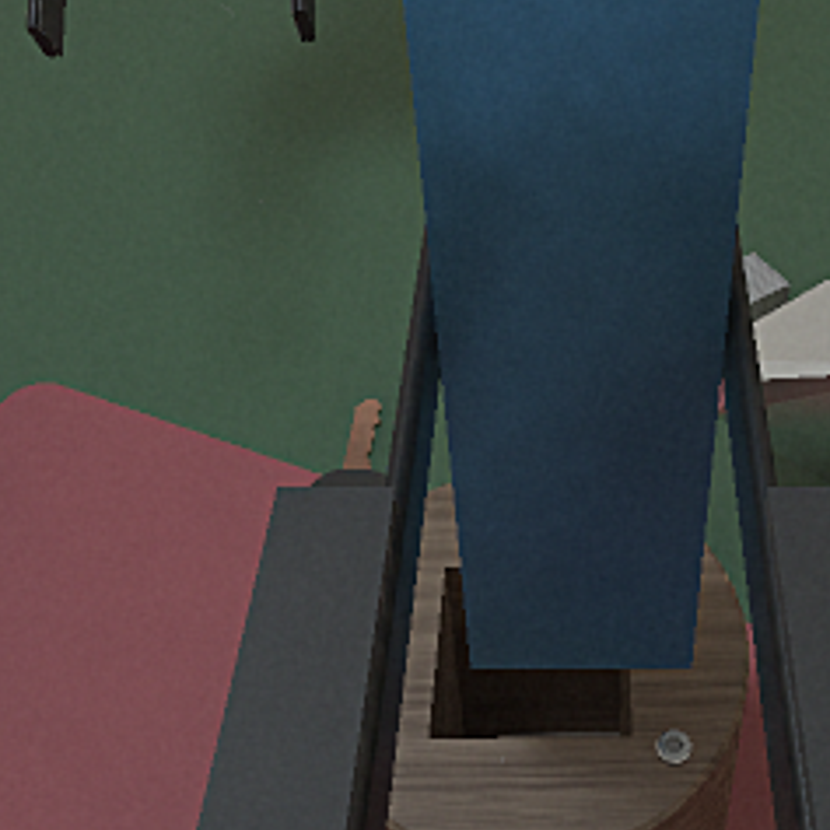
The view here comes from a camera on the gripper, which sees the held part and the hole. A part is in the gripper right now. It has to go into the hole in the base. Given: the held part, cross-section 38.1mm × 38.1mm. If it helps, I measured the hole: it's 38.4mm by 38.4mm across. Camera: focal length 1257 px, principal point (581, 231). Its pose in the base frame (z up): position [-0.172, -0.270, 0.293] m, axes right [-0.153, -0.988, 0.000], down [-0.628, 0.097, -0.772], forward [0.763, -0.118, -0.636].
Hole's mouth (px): (533, 647)
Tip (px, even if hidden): (581, 579)
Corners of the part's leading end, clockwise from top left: (490, 502), (672, 502), (683, 666), (478, 666)
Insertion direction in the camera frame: [0.00, 0.77, 0.64]
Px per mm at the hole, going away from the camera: 4.4
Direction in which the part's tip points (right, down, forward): [0.00, 0.77, 0.64]
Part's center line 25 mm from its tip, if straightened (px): (581, 492)
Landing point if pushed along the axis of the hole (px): (581, 660)
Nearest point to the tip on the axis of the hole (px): (529, 566)
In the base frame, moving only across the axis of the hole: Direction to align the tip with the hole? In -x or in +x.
+x
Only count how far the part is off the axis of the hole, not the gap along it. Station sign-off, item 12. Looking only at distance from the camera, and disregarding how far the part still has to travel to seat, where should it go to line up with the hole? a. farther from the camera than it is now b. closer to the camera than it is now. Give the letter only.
a
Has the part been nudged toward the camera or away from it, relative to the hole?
Toward it
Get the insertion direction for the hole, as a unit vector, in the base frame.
[0.00, 0.00, -1.00]
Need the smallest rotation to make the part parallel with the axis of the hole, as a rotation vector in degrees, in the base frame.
[0, 0, 0]
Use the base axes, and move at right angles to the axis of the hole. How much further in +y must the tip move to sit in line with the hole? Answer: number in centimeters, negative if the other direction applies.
0.91
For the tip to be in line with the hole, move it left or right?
Left
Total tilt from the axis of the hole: 0 deg
